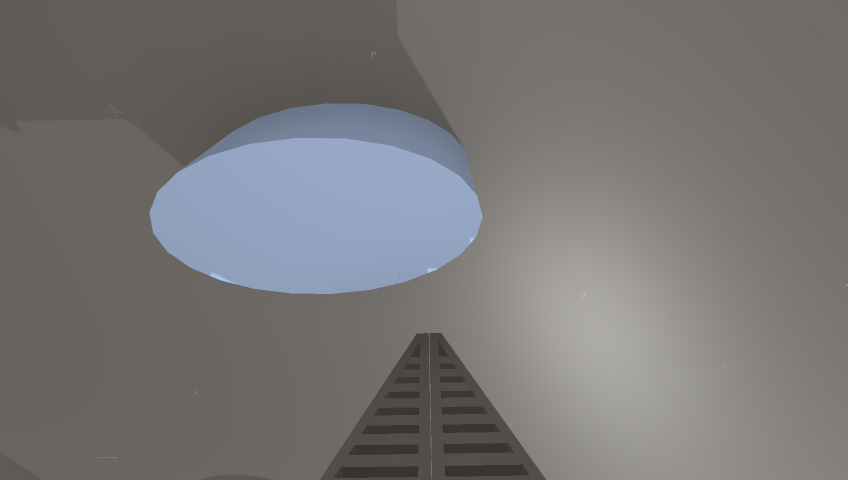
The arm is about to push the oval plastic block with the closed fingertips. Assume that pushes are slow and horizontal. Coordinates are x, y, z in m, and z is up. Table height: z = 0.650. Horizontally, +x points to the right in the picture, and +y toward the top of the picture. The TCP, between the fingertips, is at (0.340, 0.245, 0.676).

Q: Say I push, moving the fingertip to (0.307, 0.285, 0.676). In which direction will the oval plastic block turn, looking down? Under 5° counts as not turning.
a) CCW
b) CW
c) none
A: b
